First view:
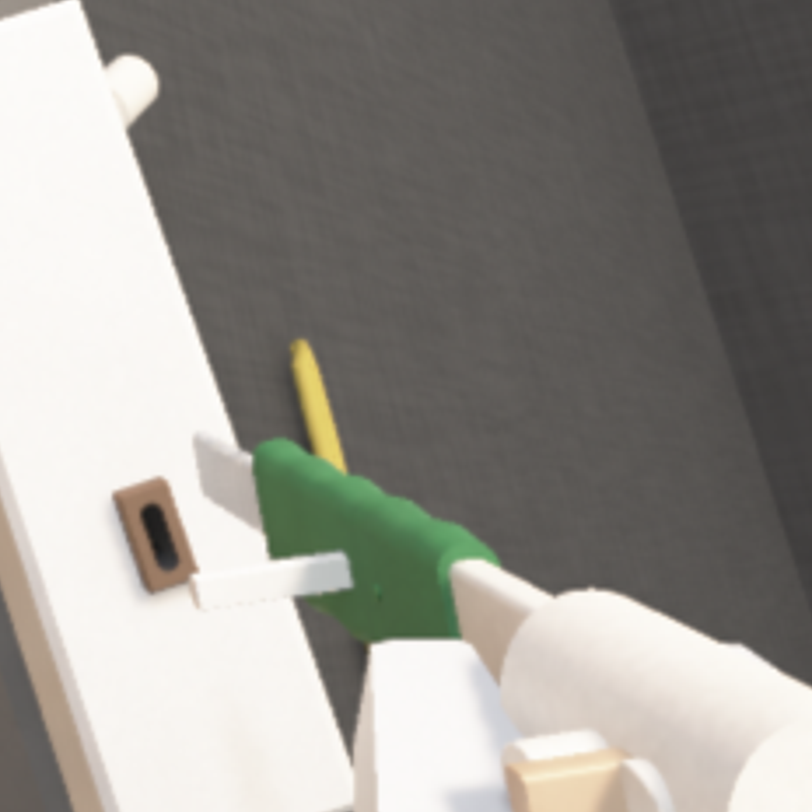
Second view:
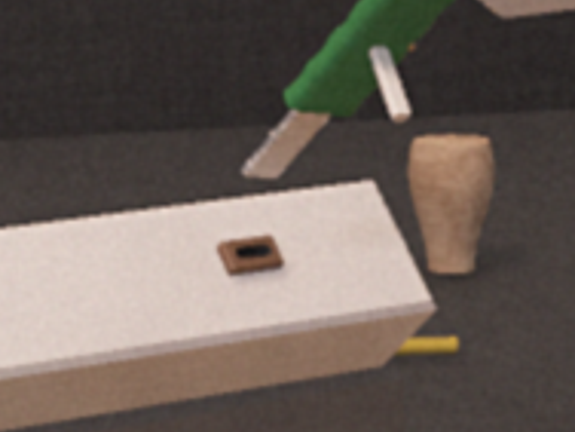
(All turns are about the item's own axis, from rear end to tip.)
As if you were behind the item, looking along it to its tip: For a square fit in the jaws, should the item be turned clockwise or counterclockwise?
clockwise

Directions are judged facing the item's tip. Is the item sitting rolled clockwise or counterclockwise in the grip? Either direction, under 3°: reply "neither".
clockwise

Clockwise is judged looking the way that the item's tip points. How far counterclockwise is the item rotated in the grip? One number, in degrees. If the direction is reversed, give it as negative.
8
